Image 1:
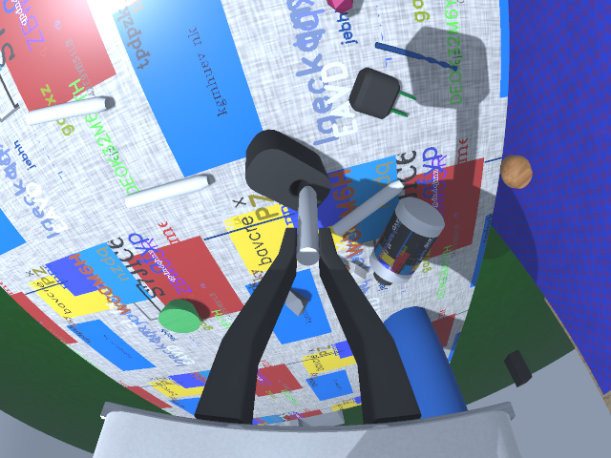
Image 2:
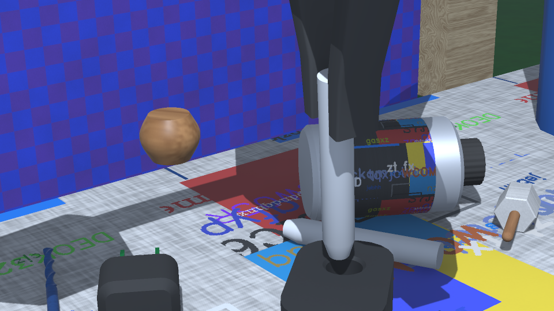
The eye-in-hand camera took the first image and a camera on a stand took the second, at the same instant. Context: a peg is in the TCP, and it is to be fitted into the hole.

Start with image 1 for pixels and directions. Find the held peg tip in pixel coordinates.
[307, 190]

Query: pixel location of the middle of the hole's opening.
[300, 189]

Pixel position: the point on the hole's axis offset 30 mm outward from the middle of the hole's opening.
[307, 219]

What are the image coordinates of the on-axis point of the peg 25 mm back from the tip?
[307, 211]

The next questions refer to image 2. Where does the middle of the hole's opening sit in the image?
[344, 264]

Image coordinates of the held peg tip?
[339, 253]

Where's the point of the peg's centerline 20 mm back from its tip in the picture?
[337, 201]

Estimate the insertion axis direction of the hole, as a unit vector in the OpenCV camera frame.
[0.02, 0.94, 0.35]

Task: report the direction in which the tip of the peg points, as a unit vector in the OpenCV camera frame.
[0.05, 0.85, 0.52]

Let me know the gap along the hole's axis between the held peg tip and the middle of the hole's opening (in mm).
1.8

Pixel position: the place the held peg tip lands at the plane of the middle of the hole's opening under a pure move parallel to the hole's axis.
[338, 258]

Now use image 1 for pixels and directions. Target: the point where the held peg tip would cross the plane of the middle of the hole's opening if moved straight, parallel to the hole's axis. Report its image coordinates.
[307, 189]

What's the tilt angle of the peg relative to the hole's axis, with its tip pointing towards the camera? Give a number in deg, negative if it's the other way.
-8.1

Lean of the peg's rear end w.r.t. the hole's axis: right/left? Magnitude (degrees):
7.3° left

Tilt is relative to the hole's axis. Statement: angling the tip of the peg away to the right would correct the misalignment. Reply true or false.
false

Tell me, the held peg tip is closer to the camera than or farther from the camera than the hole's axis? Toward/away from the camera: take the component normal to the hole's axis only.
farther
